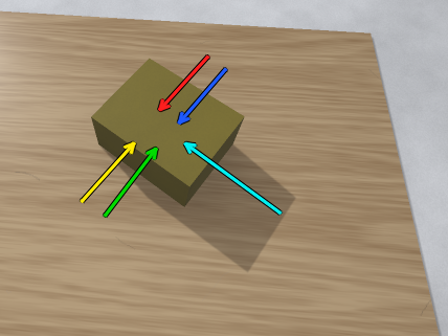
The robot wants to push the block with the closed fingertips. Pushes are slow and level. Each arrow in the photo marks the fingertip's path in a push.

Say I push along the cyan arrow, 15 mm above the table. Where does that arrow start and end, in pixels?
From [279, 212] to [185, 143]

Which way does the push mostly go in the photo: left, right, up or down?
left

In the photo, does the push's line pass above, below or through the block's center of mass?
Through it

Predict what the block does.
It slides along with almost no turn.
